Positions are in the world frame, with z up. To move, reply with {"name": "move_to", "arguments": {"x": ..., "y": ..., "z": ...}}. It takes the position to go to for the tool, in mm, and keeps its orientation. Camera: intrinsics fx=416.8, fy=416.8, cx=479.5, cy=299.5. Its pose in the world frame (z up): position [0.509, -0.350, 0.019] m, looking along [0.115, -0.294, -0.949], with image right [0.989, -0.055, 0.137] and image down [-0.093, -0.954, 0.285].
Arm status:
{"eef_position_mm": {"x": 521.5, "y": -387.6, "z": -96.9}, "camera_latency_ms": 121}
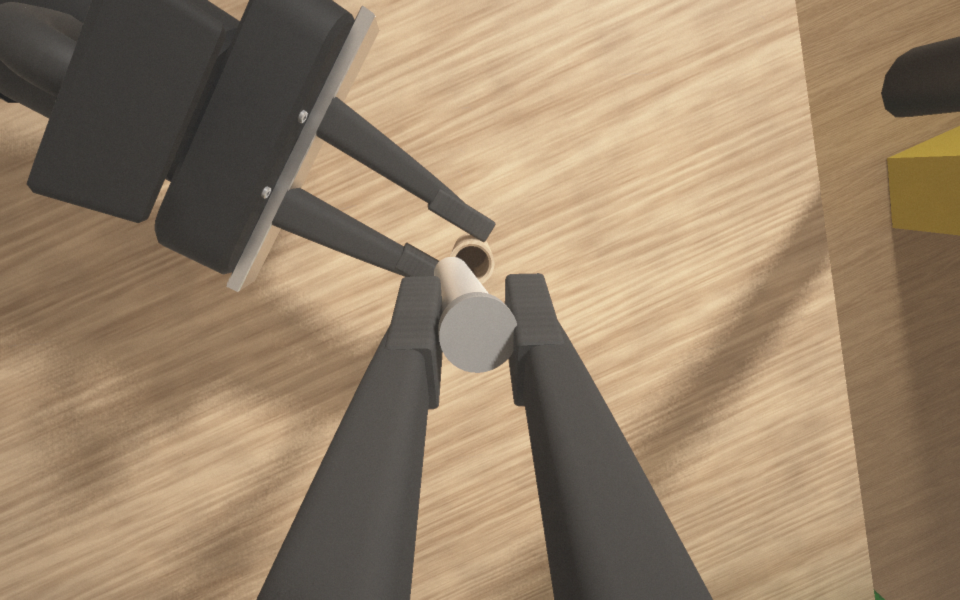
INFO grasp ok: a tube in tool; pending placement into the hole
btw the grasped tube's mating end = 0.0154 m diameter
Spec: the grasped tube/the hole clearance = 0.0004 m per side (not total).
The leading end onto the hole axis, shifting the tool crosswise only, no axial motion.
{"name": "move_to", "arguments": {"x": 530.5, "y": -385.1, "z": -96.0}}

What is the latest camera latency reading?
121 ms
